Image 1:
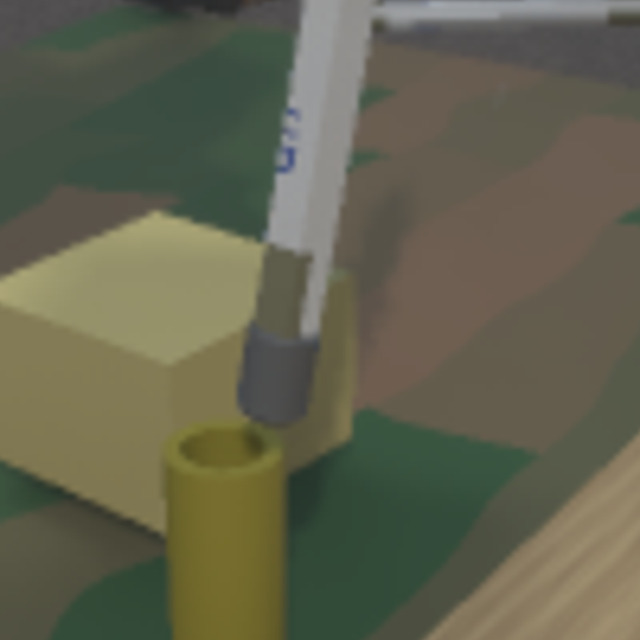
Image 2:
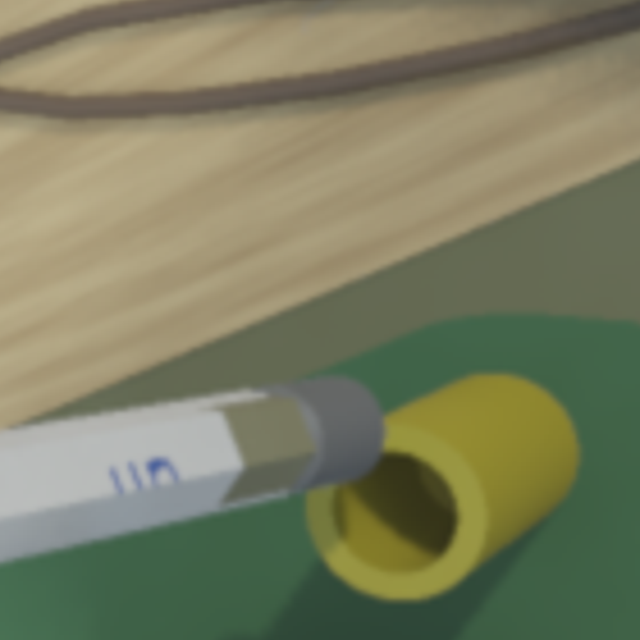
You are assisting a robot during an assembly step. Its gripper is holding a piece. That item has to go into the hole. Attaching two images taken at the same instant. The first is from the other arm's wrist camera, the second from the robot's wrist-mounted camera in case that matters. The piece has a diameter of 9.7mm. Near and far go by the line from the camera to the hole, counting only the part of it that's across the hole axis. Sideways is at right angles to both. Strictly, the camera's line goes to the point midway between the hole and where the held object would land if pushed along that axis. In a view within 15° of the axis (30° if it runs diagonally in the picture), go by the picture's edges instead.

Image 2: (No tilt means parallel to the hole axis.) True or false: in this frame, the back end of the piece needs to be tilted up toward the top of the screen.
False
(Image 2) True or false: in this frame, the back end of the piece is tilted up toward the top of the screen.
True
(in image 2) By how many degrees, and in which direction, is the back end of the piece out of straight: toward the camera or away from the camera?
7°, away from the camera
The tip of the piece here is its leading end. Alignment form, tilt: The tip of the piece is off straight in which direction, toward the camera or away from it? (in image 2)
The tip is off straight by 7° toward the camera.
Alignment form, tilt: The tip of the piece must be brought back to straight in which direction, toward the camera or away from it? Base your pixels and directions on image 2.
The tip must be brought back 7° away from the camera.
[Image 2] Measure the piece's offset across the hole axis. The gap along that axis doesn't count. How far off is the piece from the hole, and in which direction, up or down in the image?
9 mm up
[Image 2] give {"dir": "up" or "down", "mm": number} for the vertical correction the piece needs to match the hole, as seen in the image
{"dir": "down", "mm": 9}
